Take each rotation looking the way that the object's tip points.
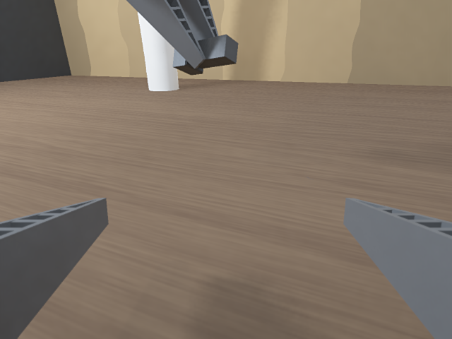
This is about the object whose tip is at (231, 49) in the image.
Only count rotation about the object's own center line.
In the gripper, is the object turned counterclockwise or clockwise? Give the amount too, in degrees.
Counterclockwise, 28 degrees
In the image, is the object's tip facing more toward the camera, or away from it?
Toward
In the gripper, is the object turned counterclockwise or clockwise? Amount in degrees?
Counterclockwise, 28 degrees
